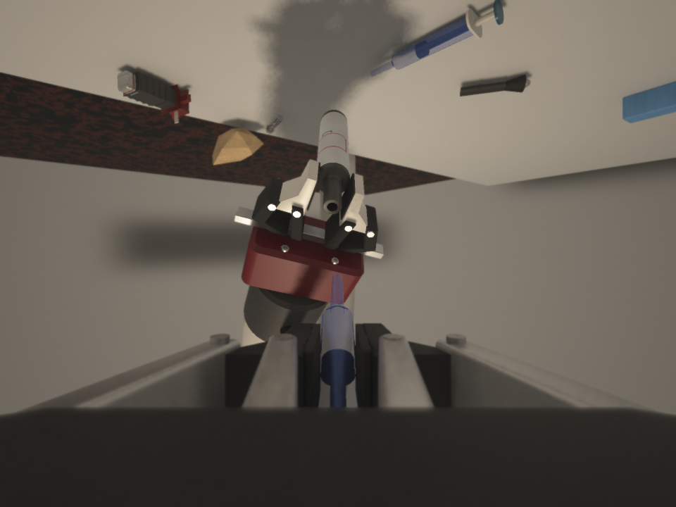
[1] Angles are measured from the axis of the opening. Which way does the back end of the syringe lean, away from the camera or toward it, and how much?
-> Toward the camera, 13 degrees.

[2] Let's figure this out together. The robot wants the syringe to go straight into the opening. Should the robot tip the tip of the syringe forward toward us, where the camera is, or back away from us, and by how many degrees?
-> Forward toward us, 13 degrees.

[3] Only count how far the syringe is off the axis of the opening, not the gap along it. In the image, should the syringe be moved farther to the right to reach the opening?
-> No

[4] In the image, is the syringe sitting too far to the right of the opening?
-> Yes

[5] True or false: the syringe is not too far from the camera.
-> True

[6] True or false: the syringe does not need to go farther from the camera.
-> False
